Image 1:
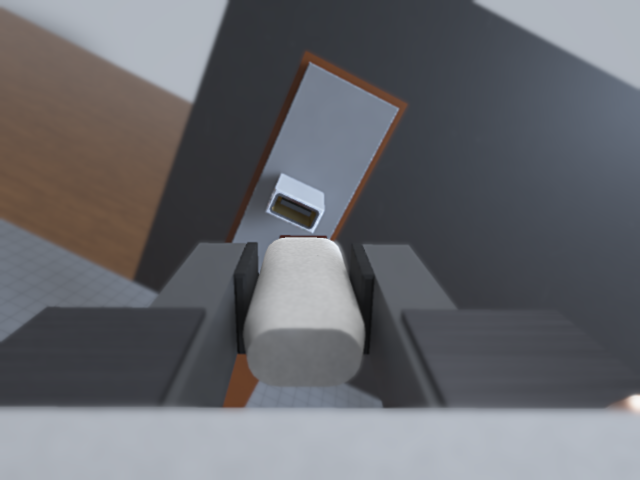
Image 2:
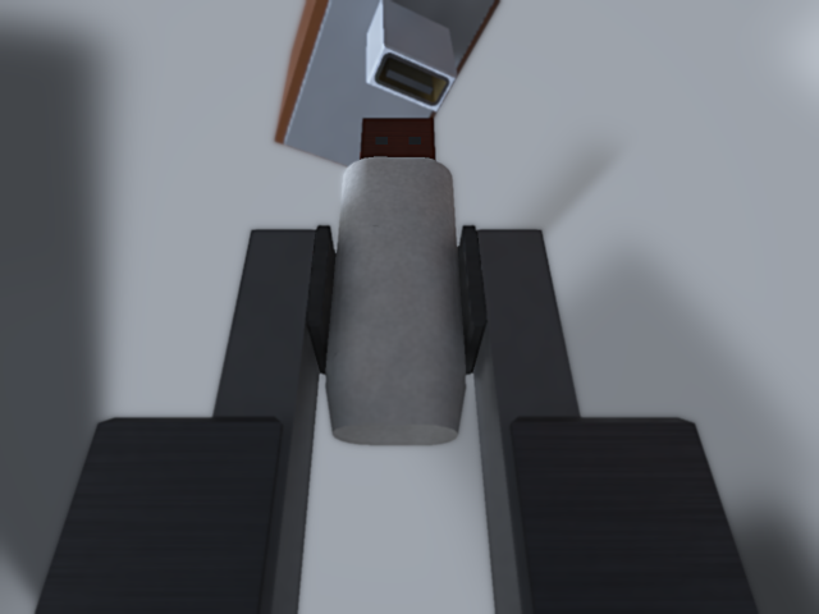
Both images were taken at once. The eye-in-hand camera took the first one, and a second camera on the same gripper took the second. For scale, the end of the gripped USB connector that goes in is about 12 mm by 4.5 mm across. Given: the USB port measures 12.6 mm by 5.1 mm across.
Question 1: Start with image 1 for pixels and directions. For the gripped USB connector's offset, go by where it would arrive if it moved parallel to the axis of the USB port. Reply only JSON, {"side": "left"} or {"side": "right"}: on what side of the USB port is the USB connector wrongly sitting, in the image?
{"side": "right"}
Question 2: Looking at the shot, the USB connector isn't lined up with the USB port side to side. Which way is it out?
Right
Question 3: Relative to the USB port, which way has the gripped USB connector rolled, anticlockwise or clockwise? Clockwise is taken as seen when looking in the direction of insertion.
Anticlockwise
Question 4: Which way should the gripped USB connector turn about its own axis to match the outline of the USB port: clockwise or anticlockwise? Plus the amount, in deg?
Clockwise, 25°
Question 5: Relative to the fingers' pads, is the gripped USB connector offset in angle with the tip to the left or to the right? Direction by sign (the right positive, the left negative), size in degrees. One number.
-1
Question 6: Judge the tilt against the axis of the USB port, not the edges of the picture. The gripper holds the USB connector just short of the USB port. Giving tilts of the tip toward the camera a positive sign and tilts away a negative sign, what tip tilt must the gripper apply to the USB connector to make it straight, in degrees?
+6°
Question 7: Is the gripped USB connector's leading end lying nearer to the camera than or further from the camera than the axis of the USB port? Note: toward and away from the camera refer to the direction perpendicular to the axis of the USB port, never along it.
Further
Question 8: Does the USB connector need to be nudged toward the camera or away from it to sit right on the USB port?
Toward it
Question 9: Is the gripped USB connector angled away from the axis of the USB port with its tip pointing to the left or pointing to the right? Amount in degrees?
Left, 1°
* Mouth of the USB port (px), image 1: (294, 211)
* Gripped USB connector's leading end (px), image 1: (303, 243)
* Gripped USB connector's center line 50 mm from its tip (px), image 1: (304, 347)
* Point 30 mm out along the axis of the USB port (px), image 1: (287, 251)
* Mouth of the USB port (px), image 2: (412, 80)
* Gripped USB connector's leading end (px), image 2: (398, 127)
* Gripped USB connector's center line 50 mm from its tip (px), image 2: (395, 414)
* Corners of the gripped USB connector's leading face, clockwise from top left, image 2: (361, 116), (434, 116), (433, 138), (363, 138)
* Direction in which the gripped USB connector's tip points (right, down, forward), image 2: [0.01, -0.86, 0.51]
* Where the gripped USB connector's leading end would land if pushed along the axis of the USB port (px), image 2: (395, 68)
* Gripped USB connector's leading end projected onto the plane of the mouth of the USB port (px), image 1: (305, 219)
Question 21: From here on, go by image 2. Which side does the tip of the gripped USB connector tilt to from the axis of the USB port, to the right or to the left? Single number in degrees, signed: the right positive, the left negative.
3
